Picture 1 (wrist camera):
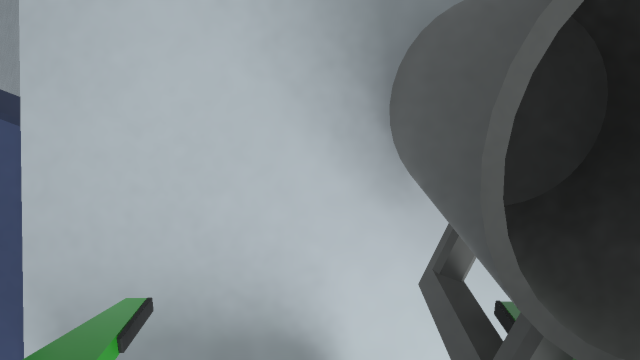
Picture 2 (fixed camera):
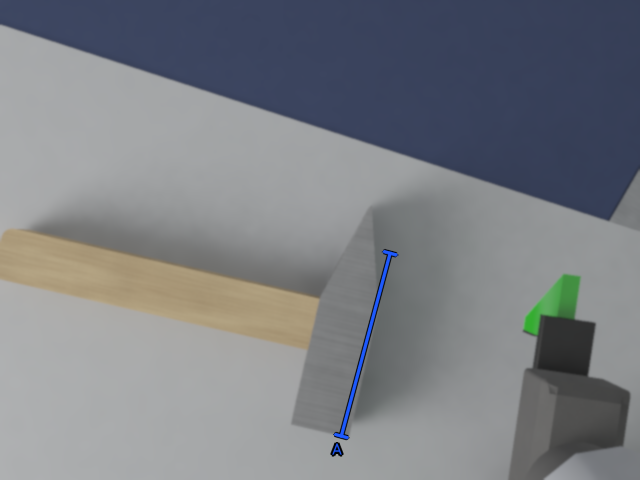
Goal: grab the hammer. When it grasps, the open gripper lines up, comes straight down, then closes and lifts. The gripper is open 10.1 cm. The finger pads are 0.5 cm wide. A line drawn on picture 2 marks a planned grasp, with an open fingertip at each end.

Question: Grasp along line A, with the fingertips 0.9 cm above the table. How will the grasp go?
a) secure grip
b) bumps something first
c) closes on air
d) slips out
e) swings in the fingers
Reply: d
